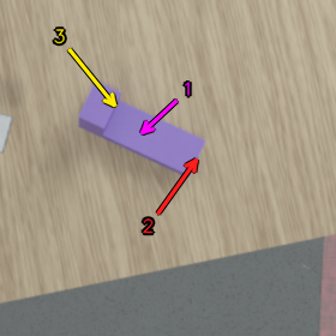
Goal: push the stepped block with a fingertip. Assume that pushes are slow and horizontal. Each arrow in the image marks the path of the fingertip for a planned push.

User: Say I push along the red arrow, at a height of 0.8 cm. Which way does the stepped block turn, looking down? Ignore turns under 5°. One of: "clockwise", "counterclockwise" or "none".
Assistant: counterclockwise

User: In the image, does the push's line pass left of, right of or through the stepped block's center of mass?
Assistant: Right of it

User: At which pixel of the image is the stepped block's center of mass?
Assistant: (127, 125)
